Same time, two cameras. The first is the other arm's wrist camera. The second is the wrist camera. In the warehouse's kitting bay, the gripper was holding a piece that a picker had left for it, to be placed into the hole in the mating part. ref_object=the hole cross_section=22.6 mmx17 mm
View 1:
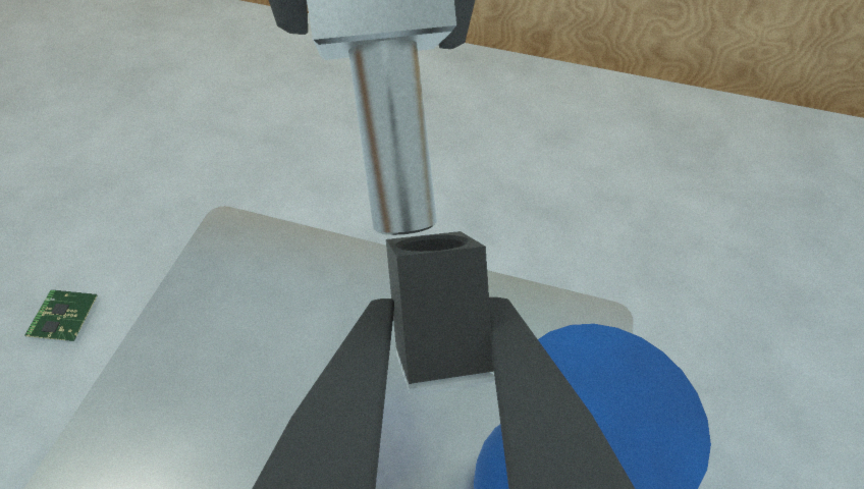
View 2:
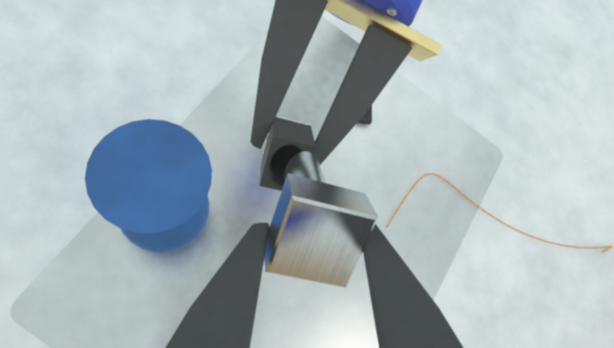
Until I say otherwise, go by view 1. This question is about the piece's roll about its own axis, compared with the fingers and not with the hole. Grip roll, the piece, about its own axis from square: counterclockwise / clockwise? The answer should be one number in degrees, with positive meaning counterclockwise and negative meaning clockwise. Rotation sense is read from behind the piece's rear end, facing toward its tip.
-19.0
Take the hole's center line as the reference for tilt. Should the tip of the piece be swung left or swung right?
It should be swung left.
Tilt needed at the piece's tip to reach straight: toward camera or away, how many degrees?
Toward, 2.5°
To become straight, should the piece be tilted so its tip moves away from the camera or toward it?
It should be tilted so its tip moves toward the camera.
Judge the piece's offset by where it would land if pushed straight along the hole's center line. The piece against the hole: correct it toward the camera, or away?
away
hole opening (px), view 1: (431, 242)
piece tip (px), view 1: (405, 226)
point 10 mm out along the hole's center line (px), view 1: (428, 204)
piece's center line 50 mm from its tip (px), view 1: (379, 19)
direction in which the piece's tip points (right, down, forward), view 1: [0.11, 0.97, 0.21]
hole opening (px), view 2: (287, 166)
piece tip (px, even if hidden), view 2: (301, 171)
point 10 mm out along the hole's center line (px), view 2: (287, 175)
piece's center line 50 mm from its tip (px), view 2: (315, 225)
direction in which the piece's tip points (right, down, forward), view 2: [-0.12, -0.40, 0.91]
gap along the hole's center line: 5 mm
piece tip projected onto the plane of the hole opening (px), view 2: (300, 167)
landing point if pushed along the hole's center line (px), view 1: (407, 246)
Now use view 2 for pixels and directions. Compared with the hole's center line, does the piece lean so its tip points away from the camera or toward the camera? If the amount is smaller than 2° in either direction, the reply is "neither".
neither
